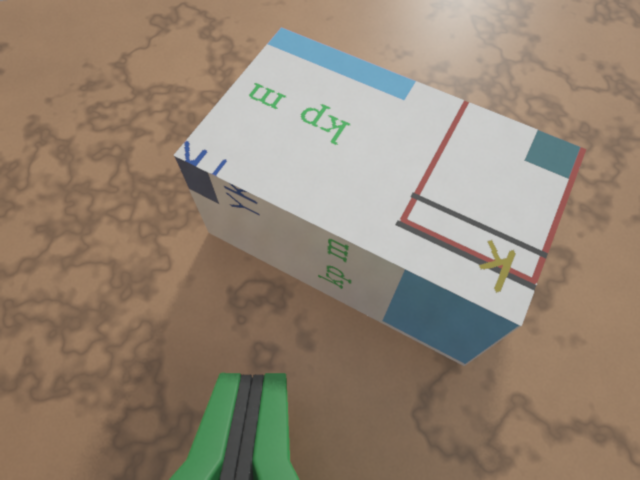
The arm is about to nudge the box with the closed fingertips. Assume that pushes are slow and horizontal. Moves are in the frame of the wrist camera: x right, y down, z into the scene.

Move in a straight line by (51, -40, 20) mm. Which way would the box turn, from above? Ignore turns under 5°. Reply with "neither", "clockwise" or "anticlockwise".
anticlockwise
